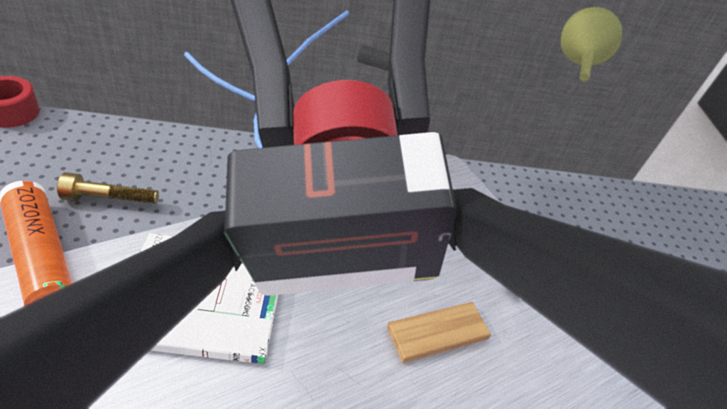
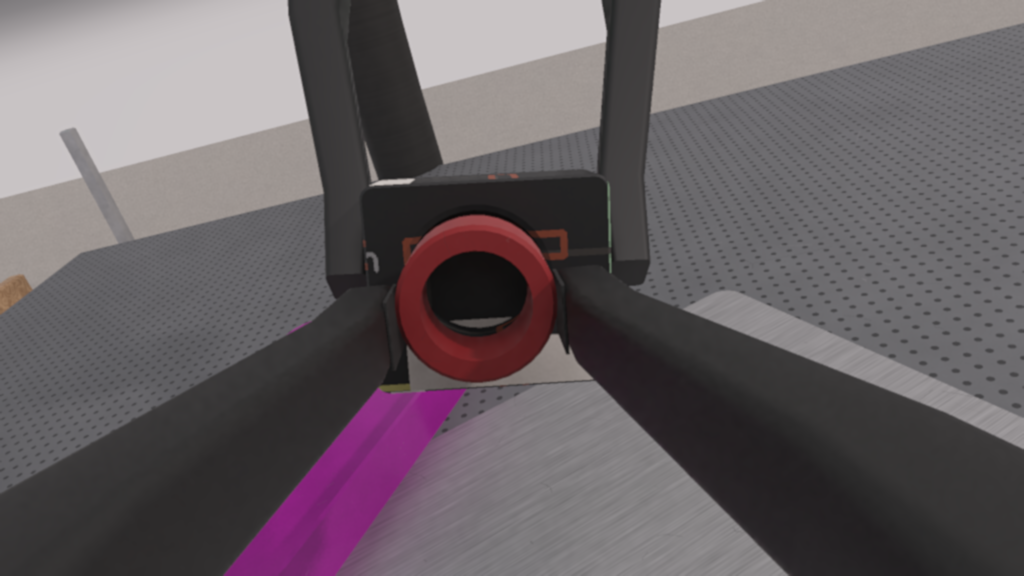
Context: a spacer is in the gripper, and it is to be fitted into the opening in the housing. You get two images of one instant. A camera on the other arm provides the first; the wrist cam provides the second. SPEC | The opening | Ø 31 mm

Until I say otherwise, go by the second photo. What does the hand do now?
It's lined up and straight, so push it straight in.
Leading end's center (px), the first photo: (347, 158)
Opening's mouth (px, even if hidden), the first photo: (350, 184)
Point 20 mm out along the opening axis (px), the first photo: (344, 128)
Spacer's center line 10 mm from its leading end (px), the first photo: (345, 130)
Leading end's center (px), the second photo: (477, 288)
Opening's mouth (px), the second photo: (477, 280)
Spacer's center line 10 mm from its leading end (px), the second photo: (476, 298)
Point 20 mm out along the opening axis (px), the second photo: (476, 300)
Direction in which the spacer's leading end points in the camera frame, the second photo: [-0.04, -0.20, 0.98]
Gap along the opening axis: 9 mm
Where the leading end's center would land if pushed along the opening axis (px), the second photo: (477, 280)
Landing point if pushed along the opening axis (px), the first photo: (350, 184)
